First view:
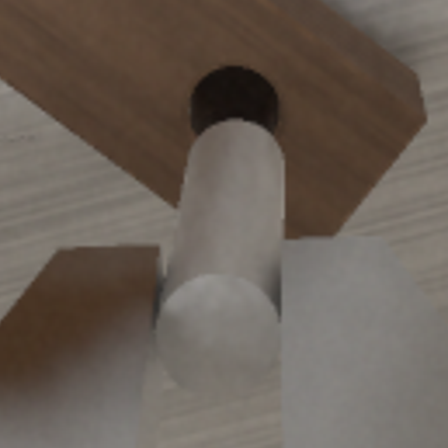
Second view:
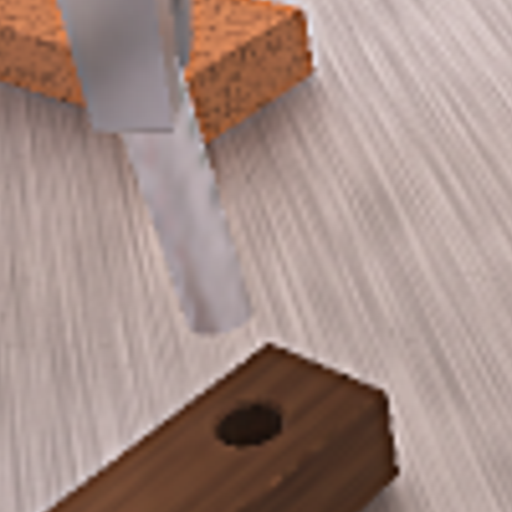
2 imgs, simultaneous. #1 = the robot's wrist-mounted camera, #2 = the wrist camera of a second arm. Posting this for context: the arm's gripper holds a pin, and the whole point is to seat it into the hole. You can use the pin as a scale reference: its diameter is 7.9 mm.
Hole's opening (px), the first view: (233, 112)
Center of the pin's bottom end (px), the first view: (235, 168)
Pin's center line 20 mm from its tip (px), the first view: (227, 248)
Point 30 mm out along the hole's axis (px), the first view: (222, 242)
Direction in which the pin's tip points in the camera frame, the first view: [-0.01, -0.05, 1.00]
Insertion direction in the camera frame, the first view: [-0.01, -0.11, 0.99]
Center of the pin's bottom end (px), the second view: (220, 315)
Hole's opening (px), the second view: (249, 422)
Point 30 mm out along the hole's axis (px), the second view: (197, 207)
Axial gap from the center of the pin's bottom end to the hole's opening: 15.6 mm
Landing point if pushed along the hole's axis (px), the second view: (245, 419)
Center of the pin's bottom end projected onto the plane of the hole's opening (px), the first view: (240, 107)
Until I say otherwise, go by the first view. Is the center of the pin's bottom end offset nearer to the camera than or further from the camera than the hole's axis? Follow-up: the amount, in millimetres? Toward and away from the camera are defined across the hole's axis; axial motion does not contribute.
0.5 mm nearer
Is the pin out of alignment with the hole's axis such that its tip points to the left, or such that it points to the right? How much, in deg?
0°
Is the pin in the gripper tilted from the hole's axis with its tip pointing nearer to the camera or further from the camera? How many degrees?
4° further
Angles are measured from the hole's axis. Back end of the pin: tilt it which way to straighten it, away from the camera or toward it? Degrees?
Away from the camera, 4°
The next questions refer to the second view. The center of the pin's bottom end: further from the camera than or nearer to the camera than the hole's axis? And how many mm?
0.7 mm further
